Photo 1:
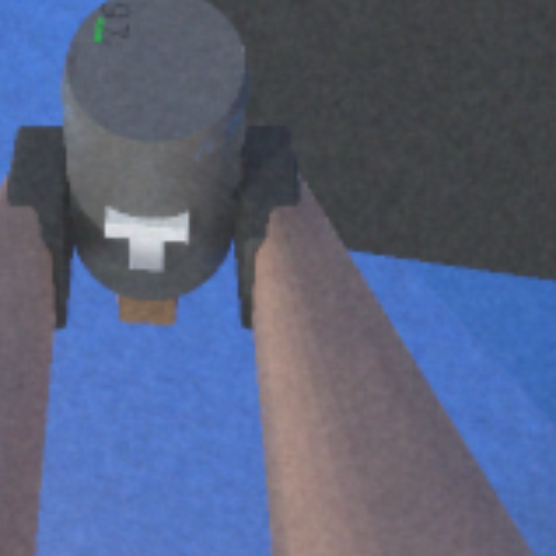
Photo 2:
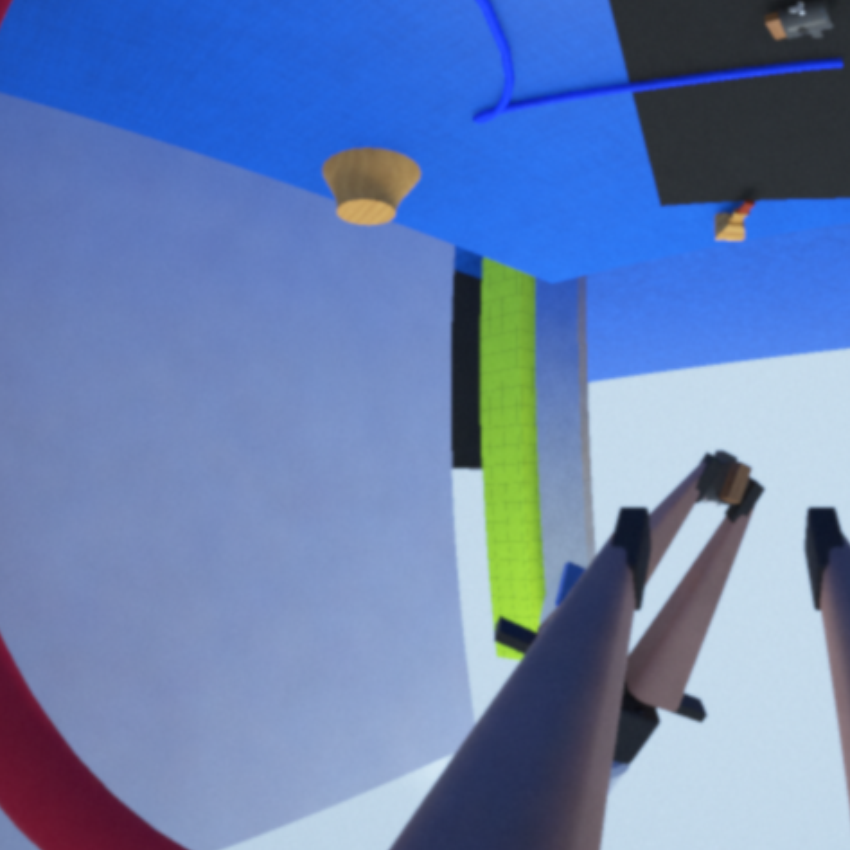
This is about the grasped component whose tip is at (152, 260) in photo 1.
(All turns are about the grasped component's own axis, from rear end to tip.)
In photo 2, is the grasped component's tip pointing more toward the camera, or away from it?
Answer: toward
